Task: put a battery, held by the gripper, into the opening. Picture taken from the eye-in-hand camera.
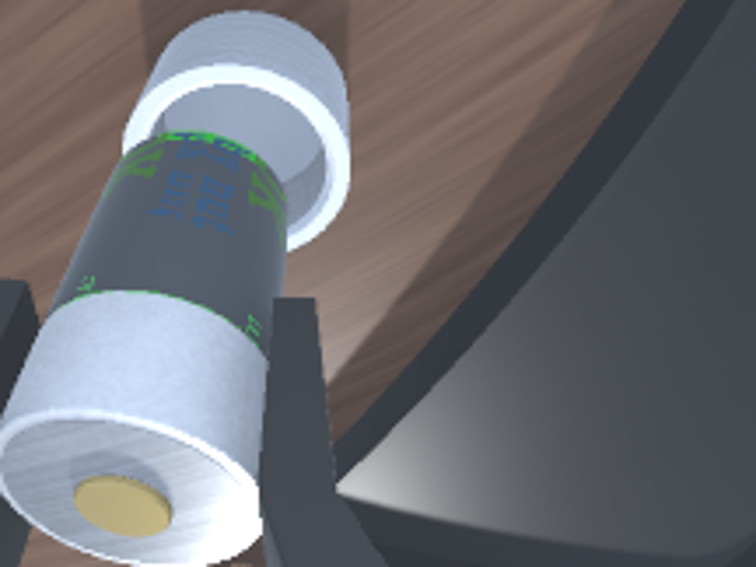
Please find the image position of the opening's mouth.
(234,169)

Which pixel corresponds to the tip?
(197,209)

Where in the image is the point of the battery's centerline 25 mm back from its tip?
(166,327)

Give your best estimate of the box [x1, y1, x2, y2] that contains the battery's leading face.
[107, 129, 288, 280]

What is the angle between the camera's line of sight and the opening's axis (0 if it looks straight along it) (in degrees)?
33

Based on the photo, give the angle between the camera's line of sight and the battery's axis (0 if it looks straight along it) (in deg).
35

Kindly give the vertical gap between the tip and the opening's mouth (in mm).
14.0

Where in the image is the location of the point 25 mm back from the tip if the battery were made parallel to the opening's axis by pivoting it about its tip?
(166,330)

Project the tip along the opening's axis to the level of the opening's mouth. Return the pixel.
(210,158)

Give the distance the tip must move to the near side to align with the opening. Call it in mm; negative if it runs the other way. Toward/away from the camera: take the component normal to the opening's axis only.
-0.9
